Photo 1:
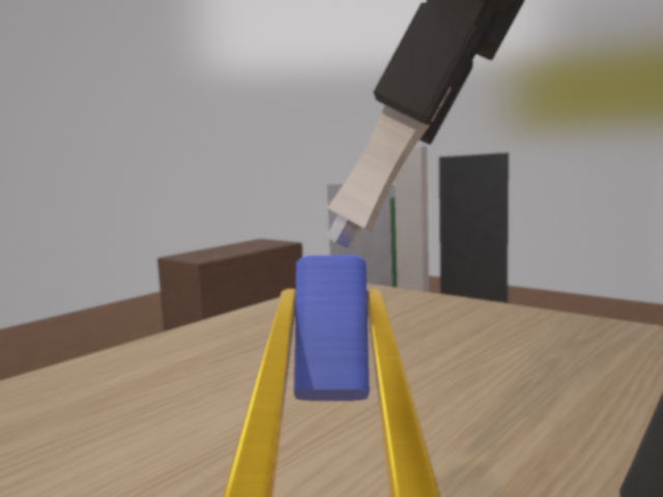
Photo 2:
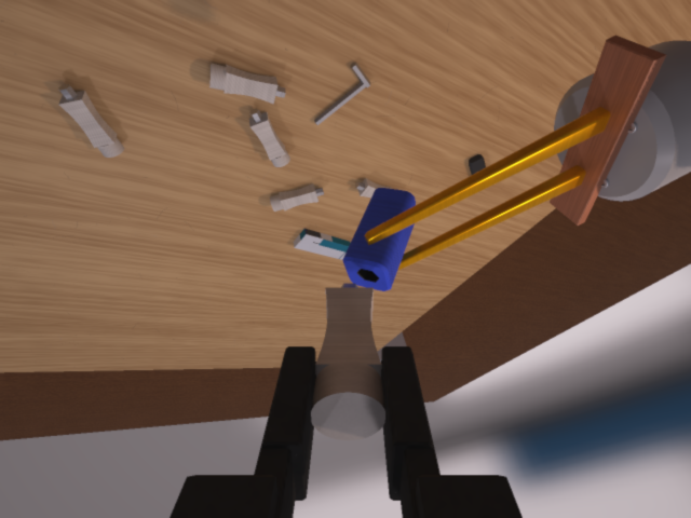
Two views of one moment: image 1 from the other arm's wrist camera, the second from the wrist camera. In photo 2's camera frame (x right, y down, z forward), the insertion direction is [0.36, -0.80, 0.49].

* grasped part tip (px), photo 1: (337, 243)
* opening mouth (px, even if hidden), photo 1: (335, 264)
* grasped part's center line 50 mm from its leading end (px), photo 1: (403, 121)
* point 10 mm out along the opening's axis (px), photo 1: (335, 238)
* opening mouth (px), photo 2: (367, 275)
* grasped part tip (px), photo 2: (349, 291)
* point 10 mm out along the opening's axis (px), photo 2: (360, 294)
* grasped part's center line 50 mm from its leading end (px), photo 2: (348, 372)
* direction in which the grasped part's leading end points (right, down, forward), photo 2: [0.00, -0.43, 0.90]
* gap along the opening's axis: 10.4 mm
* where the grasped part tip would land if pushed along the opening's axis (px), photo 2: (357, 272)
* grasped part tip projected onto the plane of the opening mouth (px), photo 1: (338, 269)

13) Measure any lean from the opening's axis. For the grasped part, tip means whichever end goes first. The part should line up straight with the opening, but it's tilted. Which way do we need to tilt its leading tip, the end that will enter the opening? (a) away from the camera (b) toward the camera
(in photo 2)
b

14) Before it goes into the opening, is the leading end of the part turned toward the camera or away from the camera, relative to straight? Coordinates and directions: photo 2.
away

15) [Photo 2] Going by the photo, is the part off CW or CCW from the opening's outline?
It's off 5.5° CW.

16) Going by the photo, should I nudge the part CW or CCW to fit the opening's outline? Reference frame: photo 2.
Nudge it 5.5° CCW.

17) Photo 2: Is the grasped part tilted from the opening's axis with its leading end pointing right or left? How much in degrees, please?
left, 11.9°
